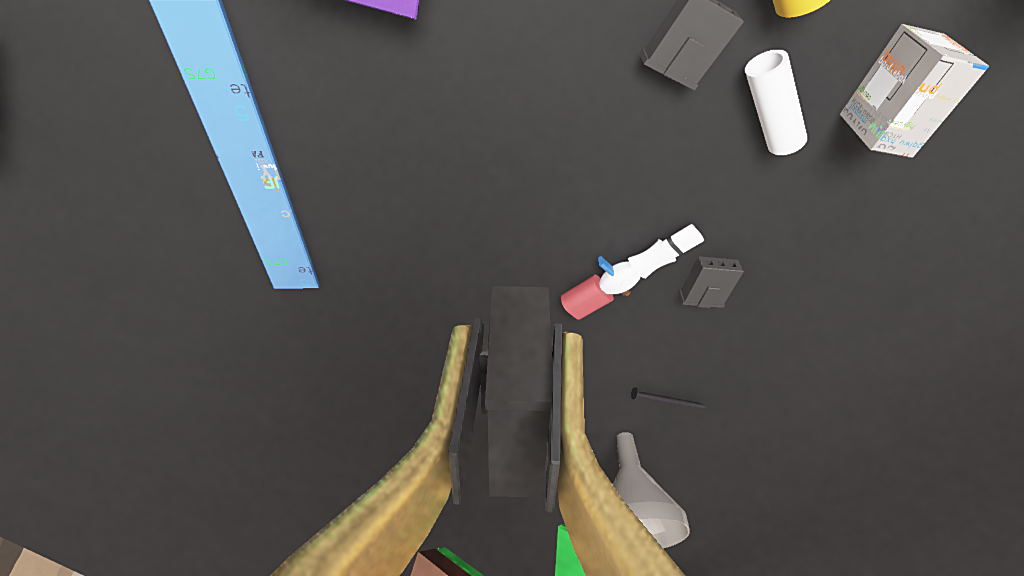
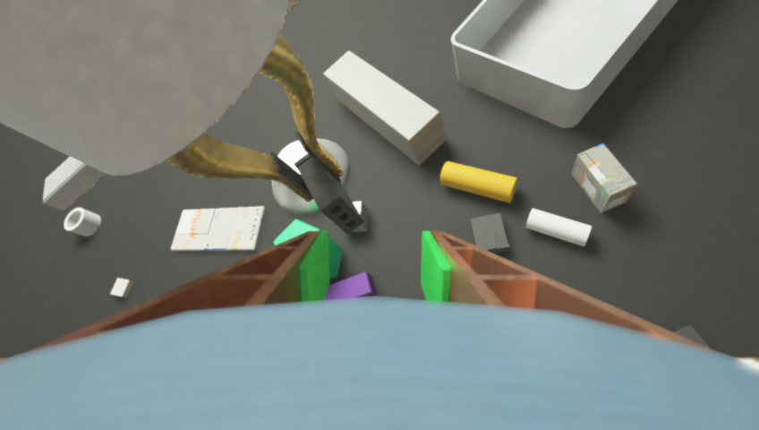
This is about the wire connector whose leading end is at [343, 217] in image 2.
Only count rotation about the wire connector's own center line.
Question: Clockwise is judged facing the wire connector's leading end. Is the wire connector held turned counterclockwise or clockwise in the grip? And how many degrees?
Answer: 4° clockwise

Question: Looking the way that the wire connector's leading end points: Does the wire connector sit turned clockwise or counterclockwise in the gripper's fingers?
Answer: Counterclockwise

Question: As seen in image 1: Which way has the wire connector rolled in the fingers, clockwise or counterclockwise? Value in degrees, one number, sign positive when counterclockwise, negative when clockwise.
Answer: 4

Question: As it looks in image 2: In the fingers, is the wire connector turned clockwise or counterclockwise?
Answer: Clockwise
